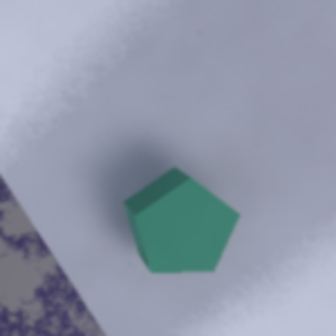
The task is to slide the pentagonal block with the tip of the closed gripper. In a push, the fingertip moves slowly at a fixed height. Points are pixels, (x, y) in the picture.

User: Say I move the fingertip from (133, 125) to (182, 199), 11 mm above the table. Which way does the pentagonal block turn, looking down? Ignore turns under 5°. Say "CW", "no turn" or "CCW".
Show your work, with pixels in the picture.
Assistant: In the picture, it goes mostly down.
The center of mass is at (178, 223).
The push's line passes right of the center of mass.
Pushing down, right of the center of mass, turns it clockwise.
Answer: CW
